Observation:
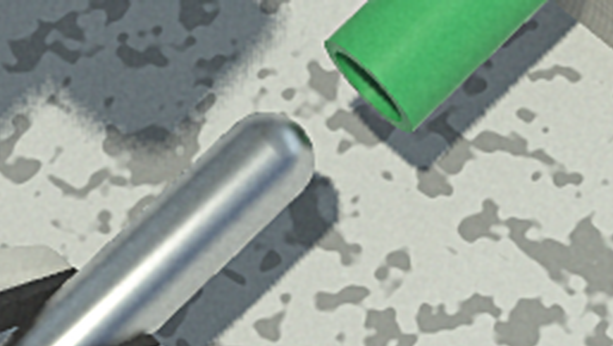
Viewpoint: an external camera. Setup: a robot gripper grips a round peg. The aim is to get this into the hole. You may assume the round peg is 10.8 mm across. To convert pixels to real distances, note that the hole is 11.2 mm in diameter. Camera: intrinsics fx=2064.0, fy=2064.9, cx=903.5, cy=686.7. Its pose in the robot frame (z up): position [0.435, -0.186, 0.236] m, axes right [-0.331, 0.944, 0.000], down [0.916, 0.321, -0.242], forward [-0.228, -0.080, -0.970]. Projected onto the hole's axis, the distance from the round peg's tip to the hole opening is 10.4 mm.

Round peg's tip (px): x=300, y=127
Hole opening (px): x=368, y=87
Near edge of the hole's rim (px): x=375, y=80
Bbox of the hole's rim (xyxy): [335, 51, 402, 121]
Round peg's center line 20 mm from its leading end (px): x=182, y=239
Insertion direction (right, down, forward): [0.66, -0.73, 0.18]
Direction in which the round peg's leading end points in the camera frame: [0.66, -0.73, 0.18]
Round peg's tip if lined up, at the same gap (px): x=309, y=143
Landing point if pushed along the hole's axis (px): x=360, y=70
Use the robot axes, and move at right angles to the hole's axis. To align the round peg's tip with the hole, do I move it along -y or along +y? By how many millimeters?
0.2 mm +y
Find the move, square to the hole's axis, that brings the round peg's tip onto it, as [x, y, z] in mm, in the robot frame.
[0.1, 0.2, -3.7]
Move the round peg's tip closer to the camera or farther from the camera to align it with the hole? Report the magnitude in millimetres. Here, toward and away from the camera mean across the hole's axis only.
3.0 mm farther
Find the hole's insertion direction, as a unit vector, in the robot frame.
[-0.93, 0.37, 0.00]
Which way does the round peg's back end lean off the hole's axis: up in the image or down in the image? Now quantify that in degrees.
0°
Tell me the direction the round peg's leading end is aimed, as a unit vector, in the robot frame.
[-0.93, 0.38, 0.00]
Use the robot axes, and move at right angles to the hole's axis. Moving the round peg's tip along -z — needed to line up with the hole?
Yes
